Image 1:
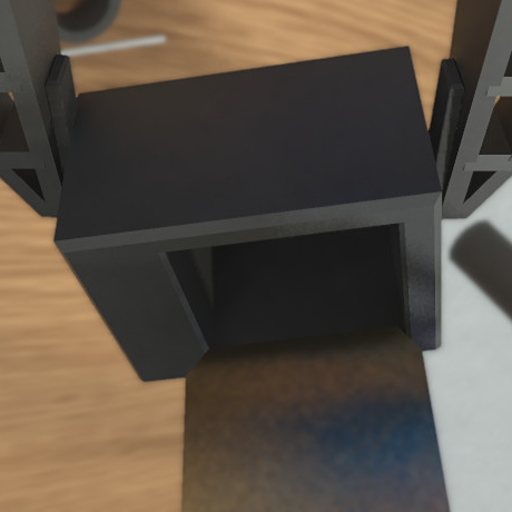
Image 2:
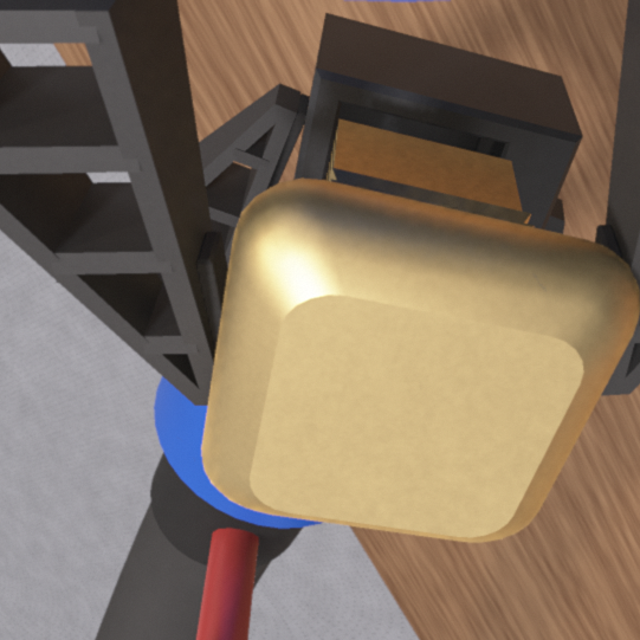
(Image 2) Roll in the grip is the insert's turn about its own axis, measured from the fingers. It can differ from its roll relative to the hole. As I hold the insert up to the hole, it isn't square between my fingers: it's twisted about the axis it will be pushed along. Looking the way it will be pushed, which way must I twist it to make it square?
Counterclockwise

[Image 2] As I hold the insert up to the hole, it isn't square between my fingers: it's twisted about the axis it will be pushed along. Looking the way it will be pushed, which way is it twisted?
Clockwise

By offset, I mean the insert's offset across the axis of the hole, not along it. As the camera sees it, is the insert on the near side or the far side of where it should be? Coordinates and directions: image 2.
the near side

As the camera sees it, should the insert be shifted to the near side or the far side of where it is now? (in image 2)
the far side

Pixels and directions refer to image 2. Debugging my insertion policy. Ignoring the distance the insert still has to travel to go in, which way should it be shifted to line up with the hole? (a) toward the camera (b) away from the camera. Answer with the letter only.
b
